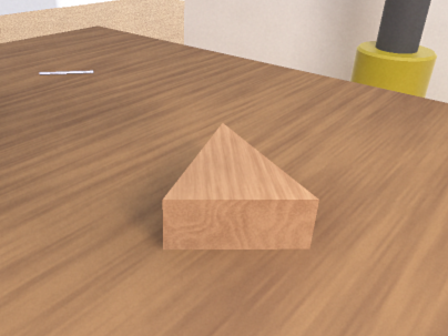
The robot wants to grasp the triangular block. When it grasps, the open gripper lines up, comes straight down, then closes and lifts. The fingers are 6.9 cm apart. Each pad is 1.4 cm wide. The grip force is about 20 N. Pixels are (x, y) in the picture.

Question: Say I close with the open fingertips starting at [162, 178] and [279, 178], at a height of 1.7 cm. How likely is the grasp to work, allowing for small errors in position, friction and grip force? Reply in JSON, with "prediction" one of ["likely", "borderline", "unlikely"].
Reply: {"prediction": "likely"}
